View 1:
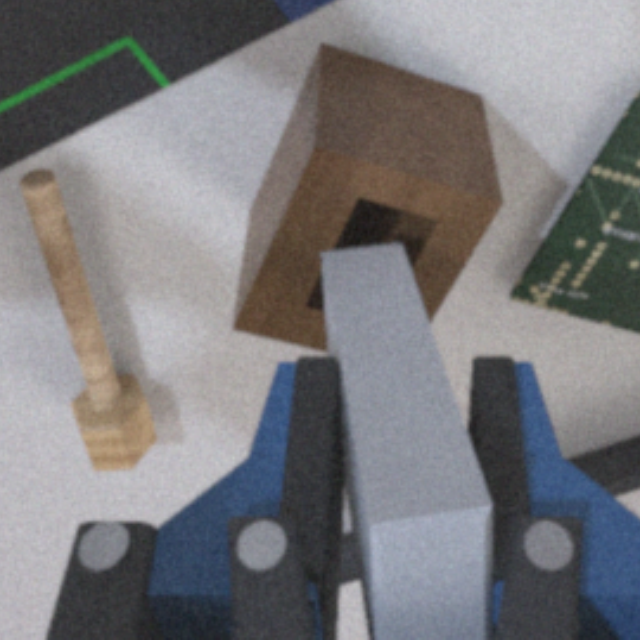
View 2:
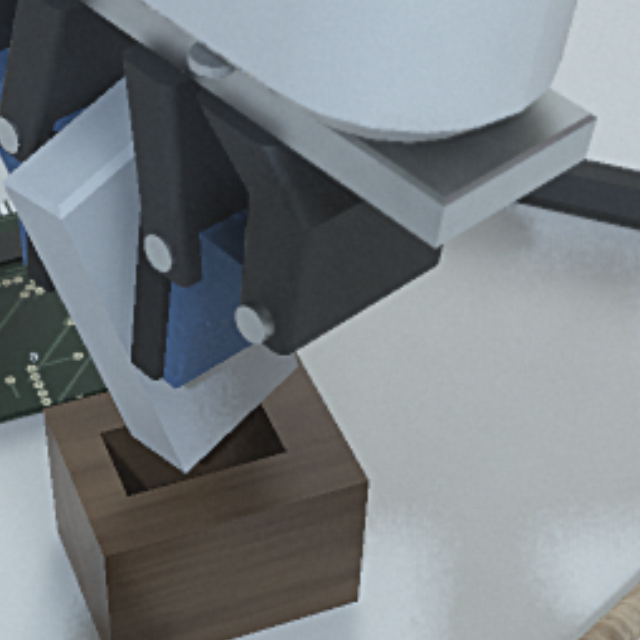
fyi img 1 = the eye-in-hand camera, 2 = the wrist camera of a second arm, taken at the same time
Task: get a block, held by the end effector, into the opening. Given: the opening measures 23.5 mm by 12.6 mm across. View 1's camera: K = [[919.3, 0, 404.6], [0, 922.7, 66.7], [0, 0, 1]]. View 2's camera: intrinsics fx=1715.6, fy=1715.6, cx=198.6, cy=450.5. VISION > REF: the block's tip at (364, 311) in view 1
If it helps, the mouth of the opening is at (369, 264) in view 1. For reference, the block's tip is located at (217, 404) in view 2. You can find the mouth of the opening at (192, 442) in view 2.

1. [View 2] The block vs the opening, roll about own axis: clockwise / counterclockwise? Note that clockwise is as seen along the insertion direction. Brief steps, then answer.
Across its tip, its midline runs from (165, 453) to (267, 357)
Matched to the opening, that would run from (151, 436) to (283, 372)
So it's rolled about 23° counterclockwise
Answer: counterclockwise
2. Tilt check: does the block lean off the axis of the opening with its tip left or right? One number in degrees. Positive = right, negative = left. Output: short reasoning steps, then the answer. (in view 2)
Tip at (217, 404)
50 mm back along its center line: (101, 143)
If it were straight, that would be at (214, 111)
The difference has a component of 113.4 px left
At about 8.54 px/mm, that's 113.4 / 8.54 = 13.3 mm
Its back end leans asin(13.3 / 50) = 15° that way, so its tip points right
Answer: +15
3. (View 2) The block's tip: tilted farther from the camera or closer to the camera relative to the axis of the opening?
farther
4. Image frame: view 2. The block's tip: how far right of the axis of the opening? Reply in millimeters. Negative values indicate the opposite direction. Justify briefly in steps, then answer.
Tip at (217, 404), opening at (192, 442)
Gap along the axis ≈ 5.7 mm
Pushed straight in, it lands at (217, 432)
Its miss has a component of 24.8 px right
Scale that way ≈ 7.09 px/mm
Offset = 24.8 / 7.09 = 3.5 mm
Answer: +3.5
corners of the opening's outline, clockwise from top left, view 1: (358, 196), (440, 220), (380, 326), (303, 306)
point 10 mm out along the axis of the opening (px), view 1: (370, 316)
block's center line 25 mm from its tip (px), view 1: (391, 427)
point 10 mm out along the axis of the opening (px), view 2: (191, 393)
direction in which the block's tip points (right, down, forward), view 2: [0.28, 0.59, 0.76]
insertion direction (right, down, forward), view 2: [0.01, 0.67, 0.74]
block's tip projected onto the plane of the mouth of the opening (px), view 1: (364, 283)
